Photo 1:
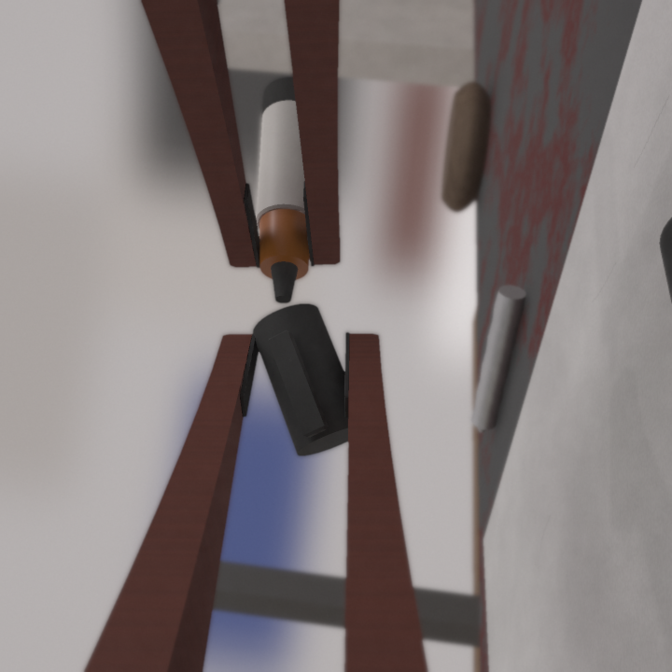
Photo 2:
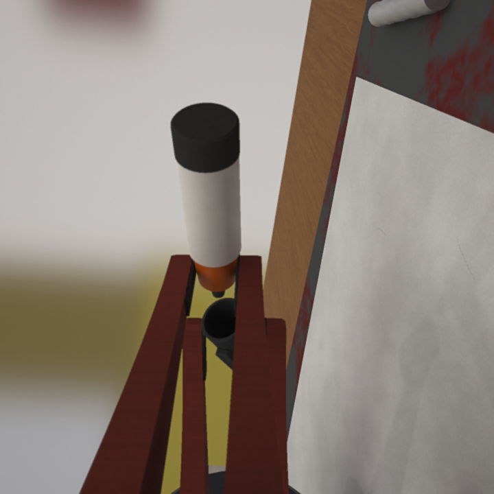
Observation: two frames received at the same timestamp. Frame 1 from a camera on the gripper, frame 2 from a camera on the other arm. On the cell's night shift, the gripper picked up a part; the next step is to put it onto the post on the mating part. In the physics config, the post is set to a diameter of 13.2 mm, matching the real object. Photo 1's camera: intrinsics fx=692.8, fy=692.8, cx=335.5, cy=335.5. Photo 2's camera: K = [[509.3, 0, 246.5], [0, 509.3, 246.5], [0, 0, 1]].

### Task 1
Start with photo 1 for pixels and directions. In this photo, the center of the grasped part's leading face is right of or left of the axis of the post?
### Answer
right

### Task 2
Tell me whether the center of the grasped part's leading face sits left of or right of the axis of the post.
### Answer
right

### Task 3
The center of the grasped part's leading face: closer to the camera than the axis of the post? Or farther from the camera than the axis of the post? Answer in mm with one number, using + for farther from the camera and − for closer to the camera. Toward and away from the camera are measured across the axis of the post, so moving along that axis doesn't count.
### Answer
-4.7

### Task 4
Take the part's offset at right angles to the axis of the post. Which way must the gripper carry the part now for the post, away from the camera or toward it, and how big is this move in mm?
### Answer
Away from the camera, 4.7 mm.

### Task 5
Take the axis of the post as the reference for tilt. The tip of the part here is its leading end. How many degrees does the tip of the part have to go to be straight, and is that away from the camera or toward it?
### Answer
5°, away from the camera

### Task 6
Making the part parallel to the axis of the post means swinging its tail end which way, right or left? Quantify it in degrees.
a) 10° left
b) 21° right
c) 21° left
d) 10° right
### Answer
c

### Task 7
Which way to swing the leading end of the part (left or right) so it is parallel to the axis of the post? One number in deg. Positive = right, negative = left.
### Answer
21

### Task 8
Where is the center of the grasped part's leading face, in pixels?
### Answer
(285, 320)

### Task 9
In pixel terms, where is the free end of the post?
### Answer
(283, 299)

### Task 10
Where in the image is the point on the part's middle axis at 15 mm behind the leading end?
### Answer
(308, 379)

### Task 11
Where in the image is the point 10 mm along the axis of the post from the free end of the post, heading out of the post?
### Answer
(281, 337)

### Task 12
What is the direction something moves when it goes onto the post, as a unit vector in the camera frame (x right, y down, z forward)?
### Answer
[0.00, -0.89, 0.45]

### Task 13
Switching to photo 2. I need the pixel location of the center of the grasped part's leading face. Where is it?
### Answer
(223, 319)

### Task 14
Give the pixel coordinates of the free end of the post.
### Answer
(218, 293)

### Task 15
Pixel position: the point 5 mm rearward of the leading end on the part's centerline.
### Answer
(228, 325)

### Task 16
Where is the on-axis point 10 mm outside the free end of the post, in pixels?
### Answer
(219, 311)

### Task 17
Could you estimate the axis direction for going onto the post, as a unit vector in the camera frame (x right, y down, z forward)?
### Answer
[-0.01, -0.67, -0.74]

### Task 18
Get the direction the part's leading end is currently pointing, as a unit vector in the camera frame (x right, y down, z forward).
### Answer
[-0.36, -0.53, -0.77]

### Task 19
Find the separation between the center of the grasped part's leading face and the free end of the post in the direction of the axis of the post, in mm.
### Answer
8.0

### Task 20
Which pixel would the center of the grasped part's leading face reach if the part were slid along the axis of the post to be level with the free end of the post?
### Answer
(222, 304)

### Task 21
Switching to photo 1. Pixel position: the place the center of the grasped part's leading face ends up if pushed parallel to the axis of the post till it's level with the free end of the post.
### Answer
(286, 290)

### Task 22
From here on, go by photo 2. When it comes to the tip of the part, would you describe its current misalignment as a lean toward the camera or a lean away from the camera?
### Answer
Toward

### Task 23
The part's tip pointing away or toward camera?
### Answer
toward

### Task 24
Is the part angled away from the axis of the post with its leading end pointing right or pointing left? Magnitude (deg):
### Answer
21° left

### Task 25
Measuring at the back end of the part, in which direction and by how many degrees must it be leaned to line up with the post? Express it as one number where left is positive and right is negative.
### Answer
+21°
